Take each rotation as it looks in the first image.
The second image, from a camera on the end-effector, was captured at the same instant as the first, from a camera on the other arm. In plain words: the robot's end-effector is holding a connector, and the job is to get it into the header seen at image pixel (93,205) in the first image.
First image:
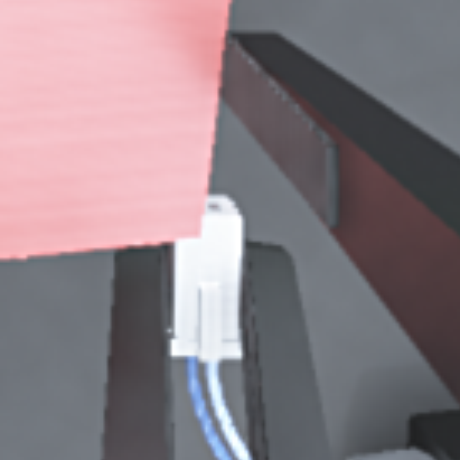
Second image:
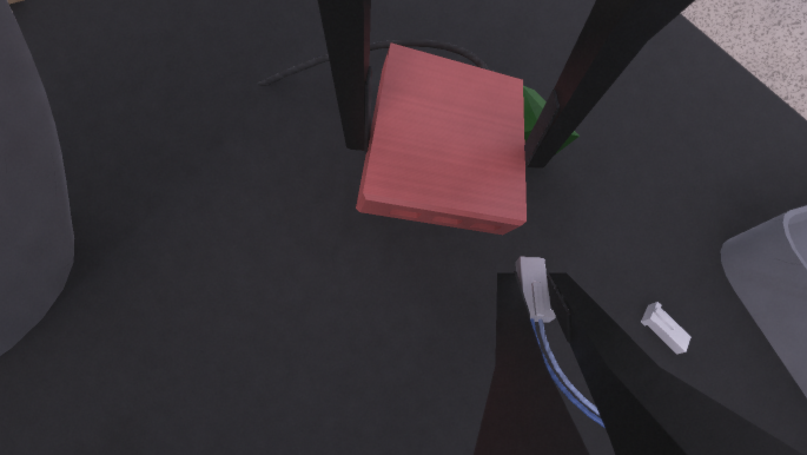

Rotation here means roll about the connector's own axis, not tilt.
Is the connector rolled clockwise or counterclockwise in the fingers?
Counterclockwise

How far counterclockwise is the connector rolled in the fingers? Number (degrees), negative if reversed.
+12
